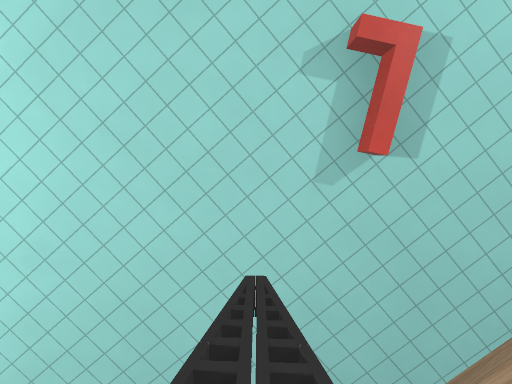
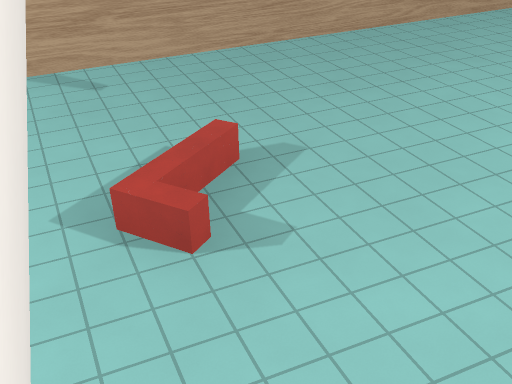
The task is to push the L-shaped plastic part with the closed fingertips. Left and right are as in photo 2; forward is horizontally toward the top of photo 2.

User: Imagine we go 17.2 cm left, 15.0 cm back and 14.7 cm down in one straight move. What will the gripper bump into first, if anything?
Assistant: The L-shaped plastic part
